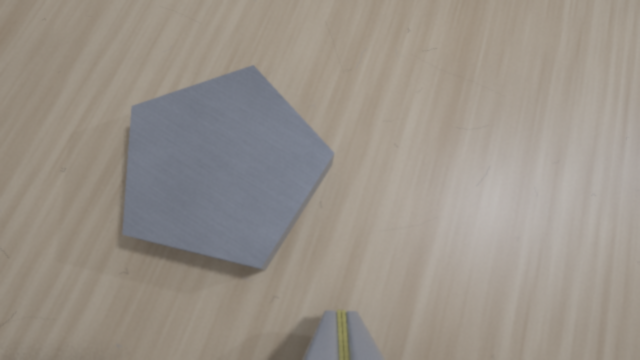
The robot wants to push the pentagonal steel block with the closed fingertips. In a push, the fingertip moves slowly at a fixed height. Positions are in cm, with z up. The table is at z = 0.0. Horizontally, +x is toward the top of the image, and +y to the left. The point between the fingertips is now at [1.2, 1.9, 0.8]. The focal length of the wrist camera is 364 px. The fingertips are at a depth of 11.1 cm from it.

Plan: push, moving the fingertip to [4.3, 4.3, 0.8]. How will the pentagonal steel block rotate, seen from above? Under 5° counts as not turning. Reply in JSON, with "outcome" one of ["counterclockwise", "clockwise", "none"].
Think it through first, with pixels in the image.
The push goes from [339, 319] to [263, 220].
In the image, it goes mostly up.
The center of mass is at [225, 166].
The push's line passes through the center of mass.
Pushing up, through the center of mass, slides it with almost no turn.
Answer: {"outcome": "none"}

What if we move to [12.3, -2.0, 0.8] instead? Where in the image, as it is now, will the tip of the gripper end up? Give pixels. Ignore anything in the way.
[431, 18]

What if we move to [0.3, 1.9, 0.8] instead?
[340, 353]

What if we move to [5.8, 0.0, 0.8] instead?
[391, 177]
